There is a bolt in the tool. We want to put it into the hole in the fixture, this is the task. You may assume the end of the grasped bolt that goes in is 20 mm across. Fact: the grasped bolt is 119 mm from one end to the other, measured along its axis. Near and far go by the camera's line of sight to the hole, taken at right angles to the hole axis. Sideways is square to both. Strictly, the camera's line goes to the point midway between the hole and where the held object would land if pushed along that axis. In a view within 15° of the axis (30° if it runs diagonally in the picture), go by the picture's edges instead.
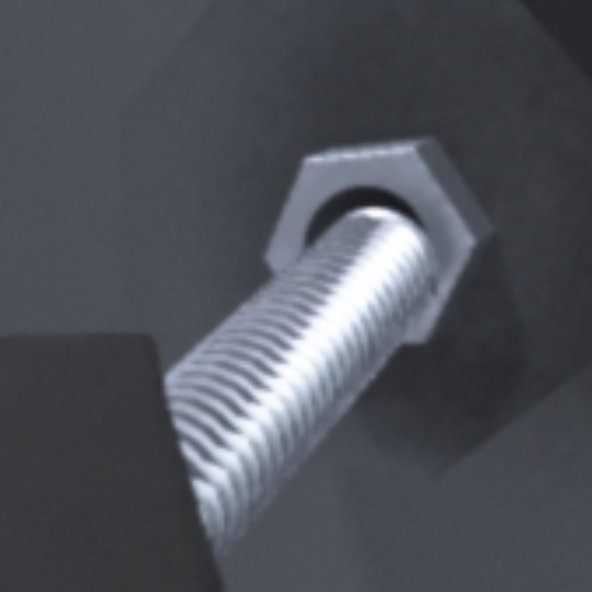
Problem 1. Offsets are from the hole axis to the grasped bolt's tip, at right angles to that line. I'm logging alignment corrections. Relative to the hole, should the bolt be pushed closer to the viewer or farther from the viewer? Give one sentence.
It should be pushed farther from the viewer.

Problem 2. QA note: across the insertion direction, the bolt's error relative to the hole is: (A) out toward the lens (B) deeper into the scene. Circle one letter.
A

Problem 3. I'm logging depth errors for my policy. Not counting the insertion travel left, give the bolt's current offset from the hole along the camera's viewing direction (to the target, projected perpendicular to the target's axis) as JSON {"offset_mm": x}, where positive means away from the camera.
{"offset_mm": -4}

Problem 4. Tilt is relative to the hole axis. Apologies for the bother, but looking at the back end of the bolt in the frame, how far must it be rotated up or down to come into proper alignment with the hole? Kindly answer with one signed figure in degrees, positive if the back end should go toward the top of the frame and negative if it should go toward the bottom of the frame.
+7.1°

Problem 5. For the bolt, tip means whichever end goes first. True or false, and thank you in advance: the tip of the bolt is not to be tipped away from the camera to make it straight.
False

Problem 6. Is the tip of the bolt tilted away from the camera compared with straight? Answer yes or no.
no

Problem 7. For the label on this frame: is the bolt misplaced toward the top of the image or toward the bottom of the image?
Bottom
